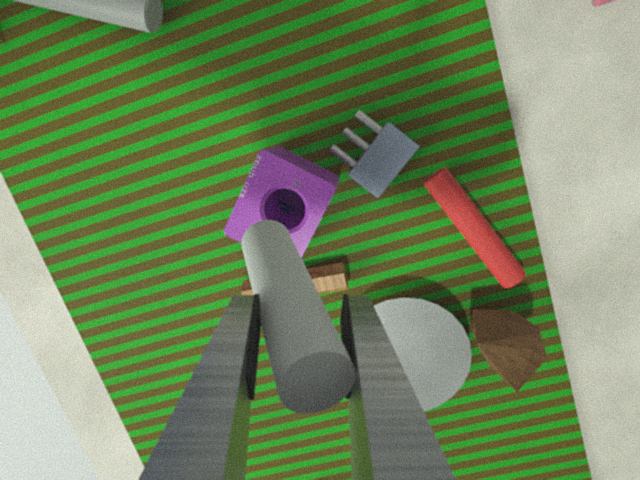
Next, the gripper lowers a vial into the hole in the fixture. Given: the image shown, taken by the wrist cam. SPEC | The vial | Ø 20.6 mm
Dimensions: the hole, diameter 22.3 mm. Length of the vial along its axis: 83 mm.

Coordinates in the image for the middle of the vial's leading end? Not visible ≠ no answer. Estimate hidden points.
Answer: [266, 241]
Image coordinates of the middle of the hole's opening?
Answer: [284, 210]
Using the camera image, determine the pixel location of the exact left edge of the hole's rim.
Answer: [263, 209]
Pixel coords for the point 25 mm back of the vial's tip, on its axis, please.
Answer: [276, 270]
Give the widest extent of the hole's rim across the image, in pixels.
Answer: 43 px
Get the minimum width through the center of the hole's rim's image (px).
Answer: 41 px
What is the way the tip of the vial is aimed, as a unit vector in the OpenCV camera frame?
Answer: [-0.28, -0.42, 0.86]
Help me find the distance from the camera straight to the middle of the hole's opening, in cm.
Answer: 22.7 cm
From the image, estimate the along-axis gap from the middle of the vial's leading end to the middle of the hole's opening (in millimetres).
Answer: 46 mm
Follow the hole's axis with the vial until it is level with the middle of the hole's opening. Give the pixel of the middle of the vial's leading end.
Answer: [284, 217]
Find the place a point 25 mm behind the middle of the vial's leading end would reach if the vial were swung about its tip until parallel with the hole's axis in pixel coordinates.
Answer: [251, 259]
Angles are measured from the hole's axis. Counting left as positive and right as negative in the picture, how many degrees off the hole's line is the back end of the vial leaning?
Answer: -21°
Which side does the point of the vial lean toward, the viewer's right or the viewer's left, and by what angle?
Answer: The viewer's left, 21°
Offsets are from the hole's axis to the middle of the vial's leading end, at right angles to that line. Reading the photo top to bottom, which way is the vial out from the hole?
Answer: Toward the bottom
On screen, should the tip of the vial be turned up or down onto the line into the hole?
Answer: down
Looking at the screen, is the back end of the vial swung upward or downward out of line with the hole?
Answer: downward
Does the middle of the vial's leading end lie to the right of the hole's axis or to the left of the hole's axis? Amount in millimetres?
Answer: 0 mm
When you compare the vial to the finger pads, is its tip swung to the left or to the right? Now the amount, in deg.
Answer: Left, 14 degrees
